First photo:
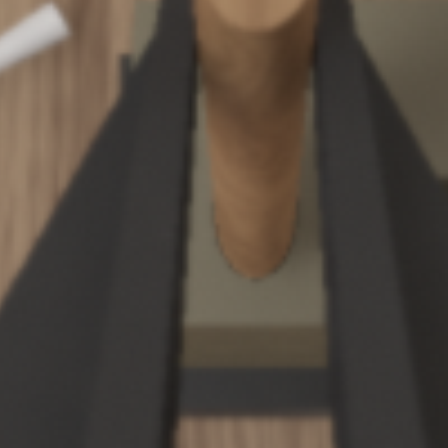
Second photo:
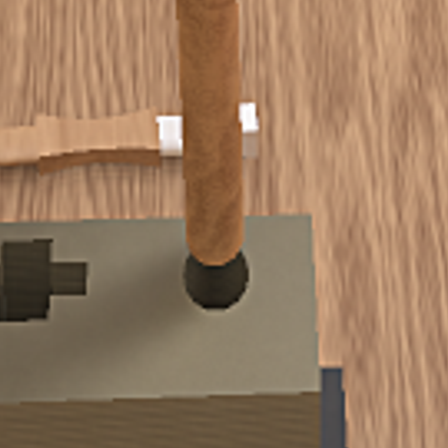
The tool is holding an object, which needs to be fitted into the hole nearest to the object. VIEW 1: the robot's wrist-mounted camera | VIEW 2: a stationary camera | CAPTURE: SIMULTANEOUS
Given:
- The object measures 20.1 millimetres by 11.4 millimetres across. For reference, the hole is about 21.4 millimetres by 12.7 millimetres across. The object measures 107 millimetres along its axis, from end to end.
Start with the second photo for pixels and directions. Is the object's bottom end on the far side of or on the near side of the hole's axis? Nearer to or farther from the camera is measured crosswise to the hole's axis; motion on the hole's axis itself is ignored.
Far side
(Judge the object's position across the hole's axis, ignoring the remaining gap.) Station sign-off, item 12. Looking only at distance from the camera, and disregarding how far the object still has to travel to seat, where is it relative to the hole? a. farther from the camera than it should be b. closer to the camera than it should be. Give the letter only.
a
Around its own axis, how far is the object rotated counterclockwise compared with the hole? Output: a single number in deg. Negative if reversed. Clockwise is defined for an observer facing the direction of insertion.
0.0
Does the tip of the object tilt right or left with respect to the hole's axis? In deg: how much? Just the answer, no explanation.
1.2 degrees right
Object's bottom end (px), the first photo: [255, 211]
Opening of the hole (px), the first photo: [255, 210]
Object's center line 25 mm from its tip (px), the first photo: [255, 167]
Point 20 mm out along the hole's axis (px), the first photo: [252, 177]
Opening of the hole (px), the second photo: [216, 274]
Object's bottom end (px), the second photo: [215, 231]
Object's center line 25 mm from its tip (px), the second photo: [211, 132]
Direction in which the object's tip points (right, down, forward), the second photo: [-0.07, 0.82, 0.56]
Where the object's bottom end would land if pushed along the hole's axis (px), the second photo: [215, 267]
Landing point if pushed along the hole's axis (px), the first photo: [256, 224]
